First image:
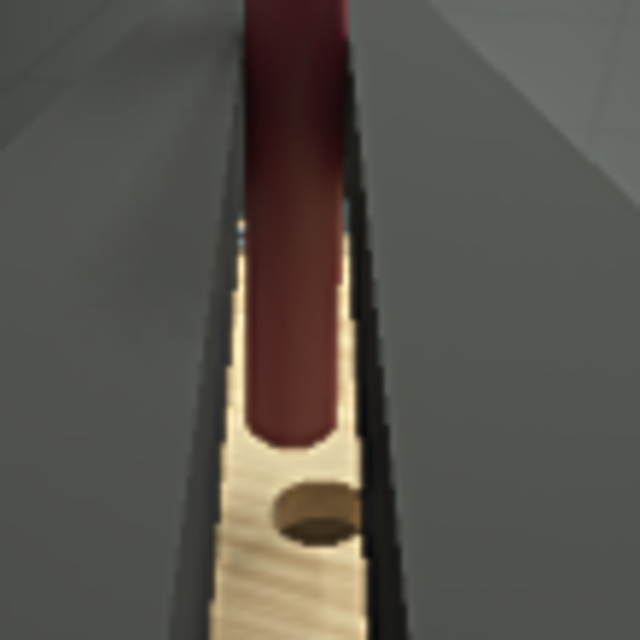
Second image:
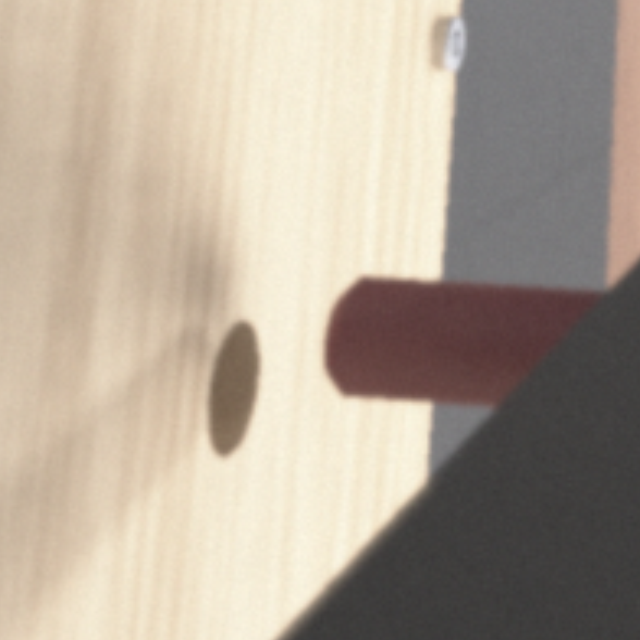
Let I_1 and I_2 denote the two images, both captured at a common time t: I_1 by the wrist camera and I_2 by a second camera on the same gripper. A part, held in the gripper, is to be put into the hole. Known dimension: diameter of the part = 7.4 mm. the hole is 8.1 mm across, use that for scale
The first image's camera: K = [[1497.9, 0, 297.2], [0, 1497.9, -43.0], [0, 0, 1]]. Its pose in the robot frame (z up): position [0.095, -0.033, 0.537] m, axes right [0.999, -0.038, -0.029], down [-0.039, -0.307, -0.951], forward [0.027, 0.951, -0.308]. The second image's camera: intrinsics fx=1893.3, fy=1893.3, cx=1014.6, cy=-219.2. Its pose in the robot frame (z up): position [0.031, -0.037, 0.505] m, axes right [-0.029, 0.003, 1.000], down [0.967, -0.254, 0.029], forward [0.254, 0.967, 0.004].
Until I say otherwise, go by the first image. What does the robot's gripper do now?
Tilt the part's rear end 2° left, pivoting on its leading end. Shift the part 2.1 mm right and 2.9 mm toward the camera. Then slide it straight in.
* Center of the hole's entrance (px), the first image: [320, 511]
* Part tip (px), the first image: [291, 431]
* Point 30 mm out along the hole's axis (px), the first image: [310, 163]
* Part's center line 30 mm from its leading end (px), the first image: [295, 79]
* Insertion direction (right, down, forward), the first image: [0.03, 0.95, 0.31]
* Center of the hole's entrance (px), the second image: [234, 388]
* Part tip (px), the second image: [337, 334]
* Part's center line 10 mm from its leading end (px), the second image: [498, 345]
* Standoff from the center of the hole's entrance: 5.4 mm
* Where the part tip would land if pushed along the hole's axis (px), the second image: [251, 332]
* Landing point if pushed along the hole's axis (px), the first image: [293, 488]
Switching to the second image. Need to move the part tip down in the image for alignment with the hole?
Yes
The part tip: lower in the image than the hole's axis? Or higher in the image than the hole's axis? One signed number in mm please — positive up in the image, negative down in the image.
3.3
